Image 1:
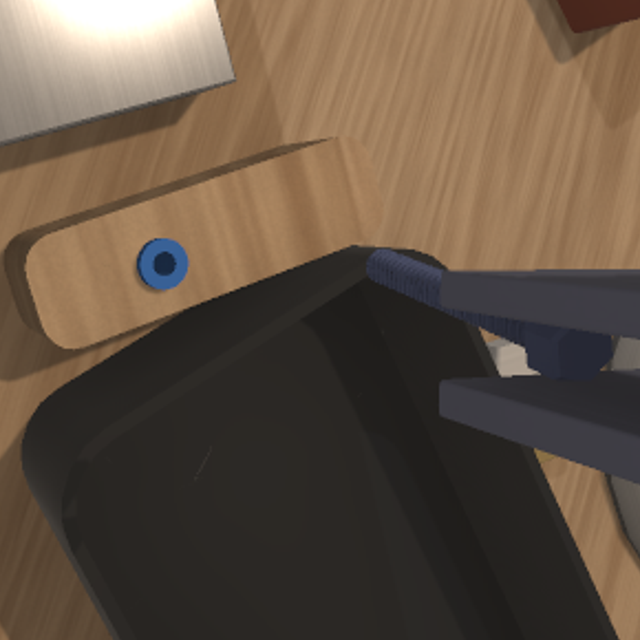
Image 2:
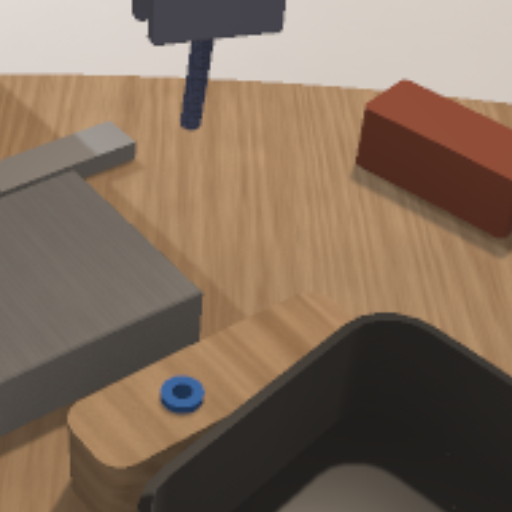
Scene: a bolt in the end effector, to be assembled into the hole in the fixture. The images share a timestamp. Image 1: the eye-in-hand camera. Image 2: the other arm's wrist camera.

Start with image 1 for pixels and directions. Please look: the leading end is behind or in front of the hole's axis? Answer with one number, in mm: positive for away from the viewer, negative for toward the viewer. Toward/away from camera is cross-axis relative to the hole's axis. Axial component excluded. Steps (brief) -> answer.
Image 1: leading end at (380, 264), hole at (164, 264)
Image 2: leading end at (190, 124), hole at (182, 391)
Let g be the gap along the axis, d the offset away from image 1's camera, and s the offset downward in image 1
s ≈ -4.0 mm
In image 1 it looks 24.2 mm out along the axis: 0.36 g + 0.93 d + 0.03 s = 24.2
In image 2 it looks 49.7 mm out along the axis: 0.68 g + 0.17 d - 0.71 s = 49.7
Solving: g = 69.1 mm, d = -0.6 mm
Answer: -0.6
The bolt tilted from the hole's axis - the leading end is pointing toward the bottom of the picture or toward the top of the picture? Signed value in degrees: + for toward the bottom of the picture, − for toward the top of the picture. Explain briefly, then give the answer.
Leading end at (380, 264)
20 mm back along its center line: (508, 317)
If it were straight, that would be at (511, 278)
The difference has a component of 39.5 px toward the bottom of the picture
At about 10.88 px/mm, that's 39.5 / 10.88 = 3.6 mm
Its back end leans asin(3.6 / 20) = 10° that way, so its leading end points toward the top of the picture
Answer: -10
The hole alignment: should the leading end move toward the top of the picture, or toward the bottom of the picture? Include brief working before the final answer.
Leading end at (380, 264), hole at (164, 264)
Gap along the axis ≈ 68.6 mm
Pushed straight in, it lands at (163, 242)
Its miss has a component of 21.0 px toward the top of the picture
Scale that way ≈ 5.24 px/mm
Offset = 21.0 / 5.24 = 4.0 mm
Answer: down
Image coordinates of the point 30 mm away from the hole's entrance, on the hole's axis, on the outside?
(233, 275)
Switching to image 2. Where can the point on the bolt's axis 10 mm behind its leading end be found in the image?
(196, 84)
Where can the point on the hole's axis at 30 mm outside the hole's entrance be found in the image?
(188, 291)
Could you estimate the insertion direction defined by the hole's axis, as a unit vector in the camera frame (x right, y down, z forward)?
[-0.04, 0.58, 0.81]
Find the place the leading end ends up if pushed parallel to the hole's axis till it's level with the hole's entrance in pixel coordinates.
(176, 378)
